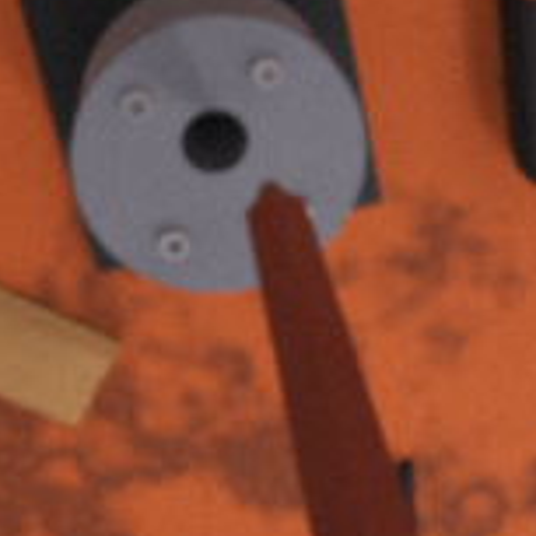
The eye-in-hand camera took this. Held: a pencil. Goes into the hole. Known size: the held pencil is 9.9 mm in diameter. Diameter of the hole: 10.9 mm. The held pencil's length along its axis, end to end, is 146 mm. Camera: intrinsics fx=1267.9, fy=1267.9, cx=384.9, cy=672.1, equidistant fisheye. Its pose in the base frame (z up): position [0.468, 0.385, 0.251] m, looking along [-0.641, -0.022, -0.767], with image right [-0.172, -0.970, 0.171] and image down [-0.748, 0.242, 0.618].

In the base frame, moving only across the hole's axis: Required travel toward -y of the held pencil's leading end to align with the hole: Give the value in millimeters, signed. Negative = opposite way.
-7
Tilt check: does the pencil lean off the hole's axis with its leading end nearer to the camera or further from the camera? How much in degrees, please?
nearer, 1 deg
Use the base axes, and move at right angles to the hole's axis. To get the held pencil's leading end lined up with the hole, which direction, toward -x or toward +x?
+x
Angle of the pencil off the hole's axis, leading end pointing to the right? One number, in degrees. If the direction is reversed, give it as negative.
1
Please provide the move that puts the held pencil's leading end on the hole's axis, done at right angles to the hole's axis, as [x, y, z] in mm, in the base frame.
[5.6, 6.5, 0.0]
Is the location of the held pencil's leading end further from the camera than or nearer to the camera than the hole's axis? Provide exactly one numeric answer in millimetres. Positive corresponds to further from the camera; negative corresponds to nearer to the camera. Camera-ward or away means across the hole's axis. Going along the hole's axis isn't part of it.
6
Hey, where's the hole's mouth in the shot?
(214, 142)
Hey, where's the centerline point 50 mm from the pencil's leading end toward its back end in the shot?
(299, 300)
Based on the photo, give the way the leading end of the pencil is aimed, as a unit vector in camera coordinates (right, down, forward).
[-0.16, -0.63, 0.76]
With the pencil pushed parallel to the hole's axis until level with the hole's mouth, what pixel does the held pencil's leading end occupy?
(261, 164)
